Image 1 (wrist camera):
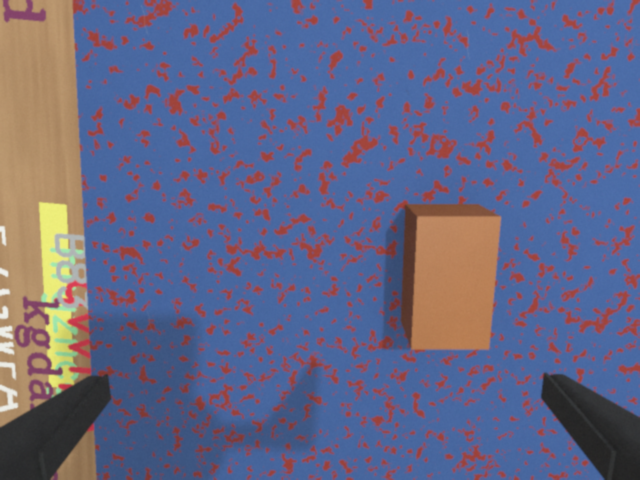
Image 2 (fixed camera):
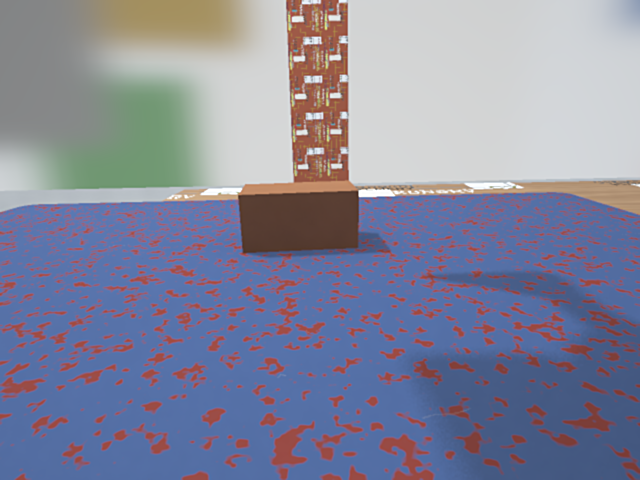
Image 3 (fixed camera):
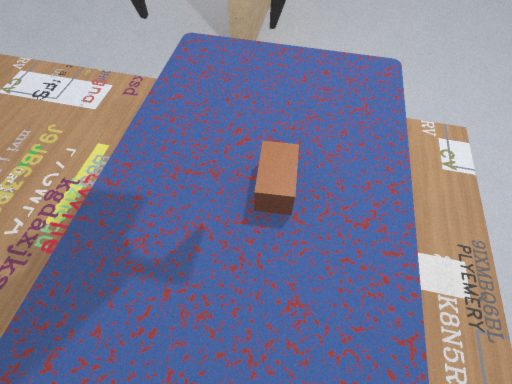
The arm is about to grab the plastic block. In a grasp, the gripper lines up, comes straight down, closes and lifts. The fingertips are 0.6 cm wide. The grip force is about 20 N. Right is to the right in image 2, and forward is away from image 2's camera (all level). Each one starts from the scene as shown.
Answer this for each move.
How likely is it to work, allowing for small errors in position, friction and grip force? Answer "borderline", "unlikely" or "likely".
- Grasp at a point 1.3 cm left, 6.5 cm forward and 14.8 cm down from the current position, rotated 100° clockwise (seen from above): unlikely
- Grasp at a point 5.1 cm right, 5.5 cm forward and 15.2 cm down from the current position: borderline
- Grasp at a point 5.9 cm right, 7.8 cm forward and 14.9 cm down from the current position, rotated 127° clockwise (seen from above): unlikely
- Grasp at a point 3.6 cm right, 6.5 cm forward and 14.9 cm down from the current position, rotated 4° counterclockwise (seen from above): likely
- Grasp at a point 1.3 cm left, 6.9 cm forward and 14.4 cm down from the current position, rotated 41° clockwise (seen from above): unlikely
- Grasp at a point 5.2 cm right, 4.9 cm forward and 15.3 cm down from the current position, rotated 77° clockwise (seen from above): unlikely
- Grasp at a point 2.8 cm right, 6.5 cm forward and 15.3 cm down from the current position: likely
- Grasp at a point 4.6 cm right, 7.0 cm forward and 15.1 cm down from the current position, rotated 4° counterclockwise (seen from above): likely
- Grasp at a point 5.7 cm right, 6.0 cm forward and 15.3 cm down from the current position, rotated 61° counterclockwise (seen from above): unlikely
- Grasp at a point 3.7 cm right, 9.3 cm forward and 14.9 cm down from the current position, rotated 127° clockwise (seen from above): unlikely
